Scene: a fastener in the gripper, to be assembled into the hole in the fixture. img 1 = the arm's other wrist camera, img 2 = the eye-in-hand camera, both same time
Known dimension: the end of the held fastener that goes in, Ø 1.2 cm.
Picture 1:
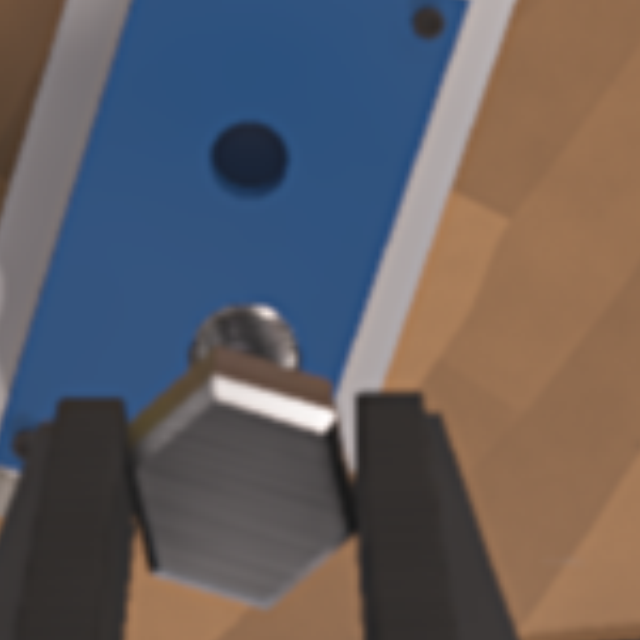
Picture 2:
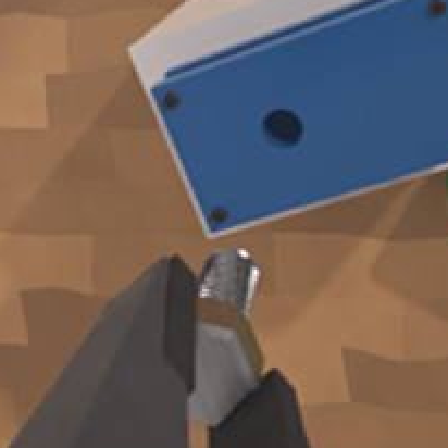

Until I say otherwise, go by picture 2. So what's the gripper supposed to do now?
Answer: It's lined up and straight, so slide it straight in.
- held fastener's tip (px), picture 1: (244,356)
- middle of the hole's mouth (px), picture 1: (249,160)
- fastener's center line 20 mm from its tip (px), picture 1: (242,432)
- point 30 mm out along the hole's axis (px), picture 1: (248,211)
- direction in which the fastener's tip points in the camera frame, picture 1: [0.00, -0.14, 0.99]
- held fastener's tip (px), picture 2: (231,272)
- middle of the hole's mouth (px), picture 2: (282,128)
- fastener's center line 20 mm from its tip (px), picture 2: (211,327)
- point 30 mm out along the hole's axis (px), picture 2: (269,165)
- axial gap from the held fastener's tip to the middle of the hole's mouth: 87.8 mm
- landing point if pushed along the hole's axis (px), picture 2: (281,129)
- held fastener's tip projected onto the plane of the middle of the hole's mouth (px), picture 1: (249,159)
